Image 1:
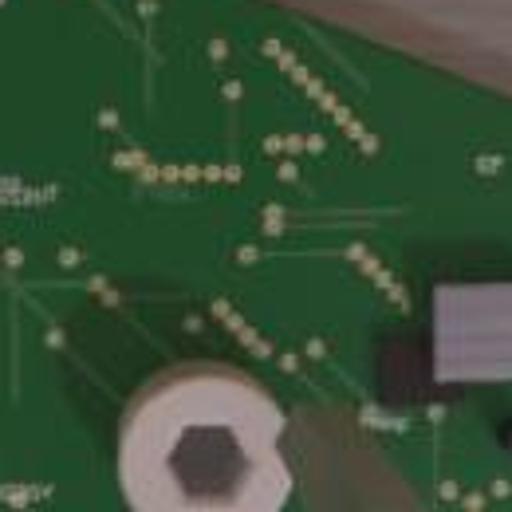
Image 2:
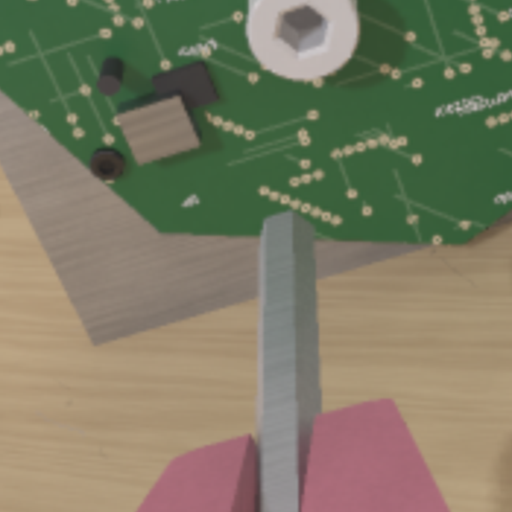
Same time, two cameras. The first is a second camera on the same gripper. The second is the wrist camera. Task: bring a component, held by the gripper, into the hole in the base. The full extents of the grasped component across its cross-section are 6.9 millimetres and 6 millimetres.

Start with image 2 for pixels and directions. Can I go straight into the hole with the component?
No. Shift the component 2.9 mm right and 10.4 mm toward the camera. Then guide it straight in.
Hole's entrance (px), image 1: [207, 462]
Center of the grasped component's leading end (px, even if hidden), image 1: [320, 441]
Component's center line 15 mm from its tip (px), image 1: [347, 485]
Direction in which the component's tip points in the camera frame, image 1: [0.00, -0.01, 1.00]
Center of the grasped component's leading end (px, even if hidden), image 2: [286, 232]
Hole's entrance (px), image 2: [303, 31]
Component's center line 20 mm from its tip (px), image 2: [287, 329]
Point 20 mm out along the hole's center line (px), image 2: [306, 93]
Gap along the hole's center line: 37.0 mm
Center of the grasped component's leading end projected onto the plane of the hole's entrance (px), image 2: [285, 96]
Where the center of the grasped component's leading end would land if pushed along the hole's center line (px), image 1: [272, 363]
